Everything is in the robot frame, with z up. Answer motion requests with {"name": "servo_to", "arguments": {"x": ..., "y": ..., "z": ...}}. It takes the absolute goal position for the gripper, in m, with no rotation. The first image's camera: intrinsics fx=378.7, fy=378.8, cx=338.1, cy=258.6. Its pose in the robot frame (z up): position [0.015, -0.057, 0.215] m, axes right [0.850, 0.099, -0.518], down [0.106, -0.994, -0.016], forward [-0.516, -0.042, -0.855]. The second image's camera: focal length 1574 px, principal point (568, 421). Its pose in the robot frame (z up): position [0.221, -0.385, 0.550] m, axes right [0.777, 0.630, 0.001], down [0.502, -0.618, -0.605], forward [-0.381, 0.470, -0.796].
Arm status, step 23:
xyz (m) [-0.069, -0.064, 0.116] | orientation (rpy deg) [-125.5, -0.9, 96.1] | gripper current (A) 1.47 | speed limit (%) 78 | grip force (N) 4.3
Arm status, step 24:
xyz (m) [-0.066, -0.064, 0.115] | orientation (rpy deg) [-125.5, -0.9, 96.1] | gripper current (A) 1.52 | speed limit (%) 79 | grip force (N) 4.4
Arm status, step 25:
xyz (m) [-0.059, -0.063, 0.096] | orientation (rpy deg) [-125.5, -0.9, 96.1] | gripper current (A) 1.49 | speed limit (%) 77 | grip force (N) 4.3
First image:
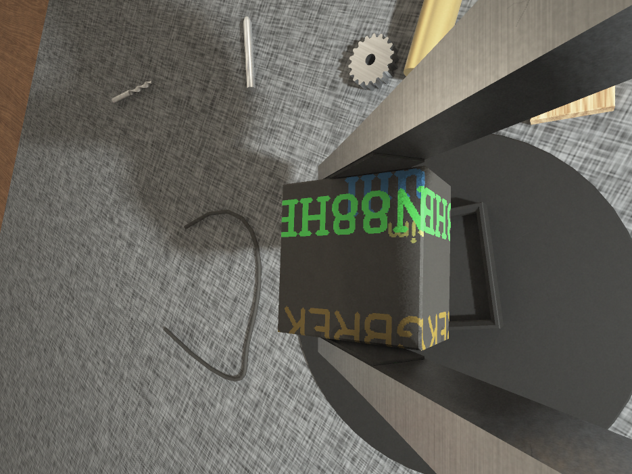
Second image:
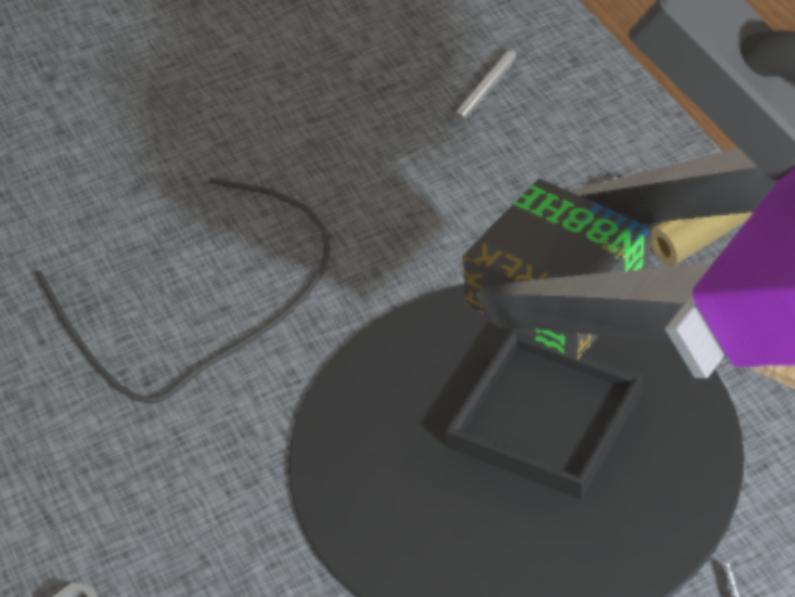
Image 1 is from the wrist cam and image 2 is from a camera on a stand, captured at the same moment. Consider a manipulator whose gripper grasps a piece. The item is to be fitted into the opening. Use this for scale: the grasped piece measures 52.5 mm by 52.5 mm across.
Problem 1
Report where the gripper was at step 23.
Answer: [-0.069, -0.064, 0.116]

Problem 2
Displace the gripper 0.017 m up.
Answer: {"name": "servo_to", "arguments": {"x": -0.059, "y": -0.063, "z": 0.113}}

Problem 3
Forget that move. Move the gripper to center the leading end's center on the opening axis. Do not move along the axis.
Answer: {"name": "servo_to", "arguments": {"x": -0.062, "y": -0.068, "z": 0.096}}
